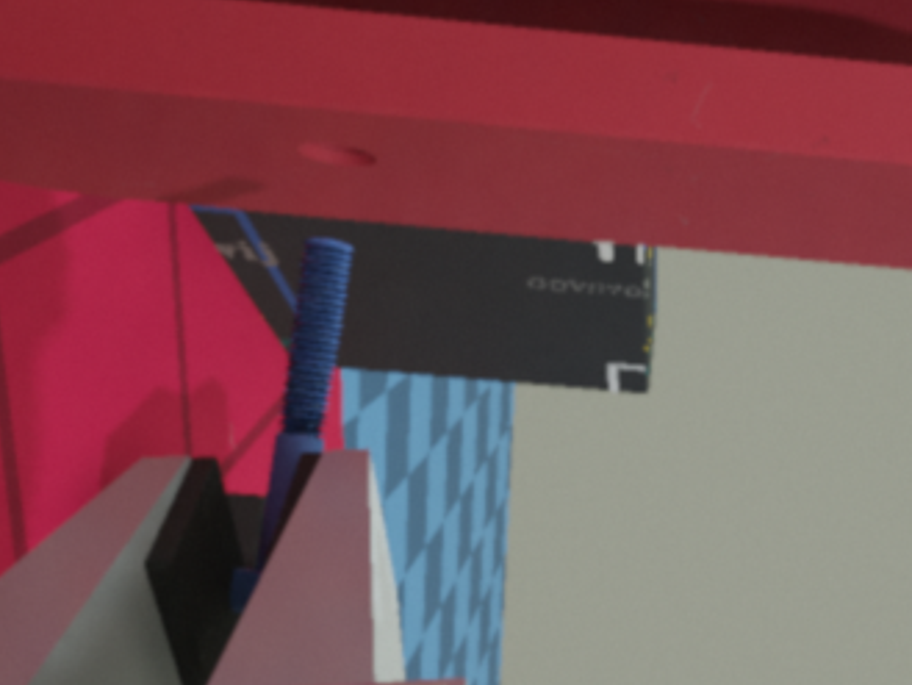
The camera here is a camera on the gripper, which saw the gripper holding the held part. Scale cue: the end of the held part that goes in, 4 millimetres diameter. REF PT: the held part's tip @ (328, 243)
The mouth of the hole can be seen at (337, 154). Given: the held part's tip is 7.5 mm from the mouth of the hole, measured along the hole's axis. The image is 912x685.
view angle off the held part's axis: 79 deg

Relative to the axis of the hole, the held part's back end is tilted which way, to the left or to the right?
left
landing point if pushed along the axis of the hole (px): (337, 154)

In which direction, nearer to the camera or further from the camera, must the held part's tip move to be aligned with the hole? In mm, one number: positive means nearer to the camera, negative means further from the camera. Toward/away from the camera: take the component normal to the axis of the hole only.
0.0
